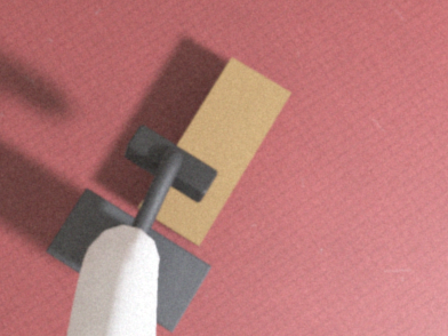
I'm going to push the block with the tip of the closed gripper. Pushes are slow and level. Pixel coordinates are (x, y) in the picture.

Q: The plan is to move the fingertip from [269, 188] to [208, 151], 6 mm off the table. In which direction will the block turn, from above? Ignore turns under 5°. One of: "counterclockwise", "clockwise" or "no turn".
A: no turn
